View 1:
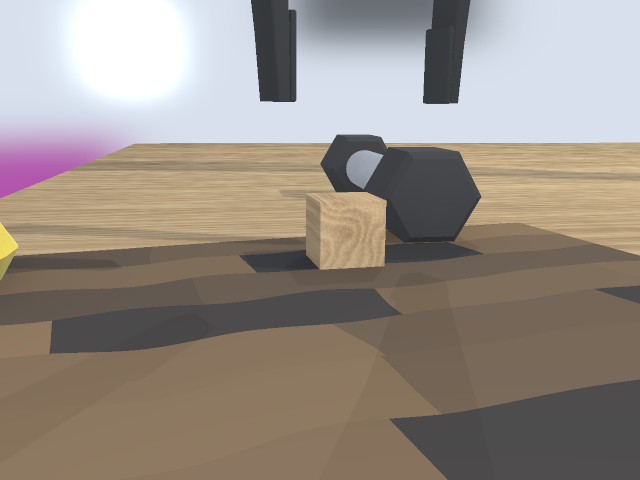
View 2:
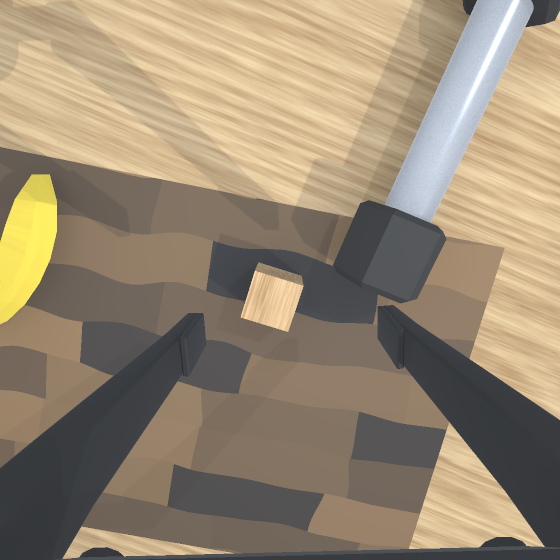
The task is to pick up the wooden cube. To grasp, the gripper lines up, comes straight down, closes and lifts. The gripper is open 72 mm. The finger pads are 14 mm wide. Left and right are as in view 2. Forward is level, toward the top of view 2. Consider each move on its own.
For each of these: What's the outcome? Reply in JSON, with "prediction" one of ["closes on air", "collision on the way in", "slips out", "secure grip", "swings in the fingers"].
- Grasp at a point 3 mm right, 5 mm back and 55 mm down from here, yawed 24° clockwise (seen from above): {"prediction": "secure grip"}
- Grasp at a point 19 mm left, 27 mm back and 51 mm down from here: {"prediction": "closes on air"}
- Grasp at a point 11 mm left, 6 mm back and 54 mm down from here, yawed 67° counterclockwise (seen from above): {"prediction": "secure grip"}
